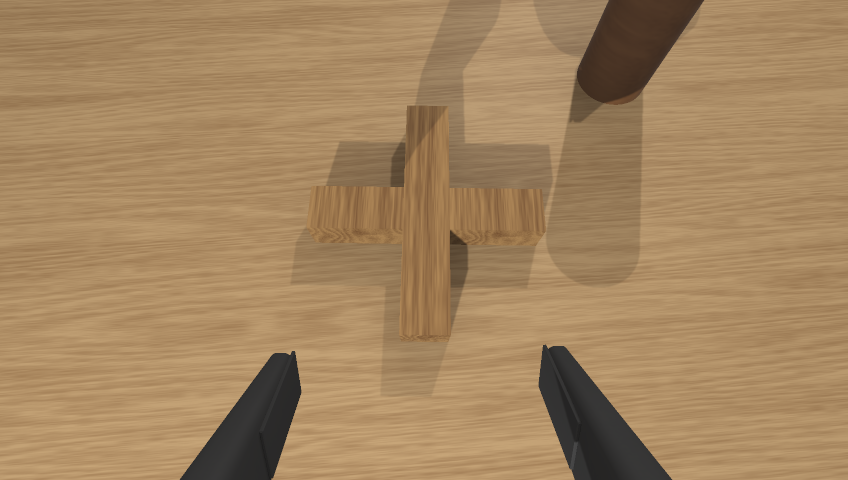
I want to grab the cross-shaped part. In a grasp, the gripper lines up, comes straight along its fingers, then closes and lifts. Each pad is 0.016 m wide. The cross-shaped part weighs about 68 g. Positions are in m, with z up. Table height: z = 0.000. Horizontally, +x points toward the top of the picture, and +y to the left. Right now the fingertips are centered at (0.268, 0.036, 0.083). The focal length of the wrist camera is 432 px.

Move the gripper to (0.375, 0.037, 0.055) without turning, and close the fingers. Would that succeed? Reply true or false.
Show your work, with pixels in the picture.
Open fingertips: (338, 133) and (500, 130)
Their height above the table: 0.055 m
Way in: clear.
Between the pads: nothing. They close 0.040 m to the side of it.
Answer: false

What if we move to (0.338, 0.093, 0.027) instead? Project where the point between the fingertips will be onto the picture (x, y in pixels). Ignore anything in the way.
(304, 230)

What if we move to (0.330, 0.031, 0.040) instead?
(431, 237)

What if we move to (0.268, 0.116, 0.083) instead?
(158, 368)
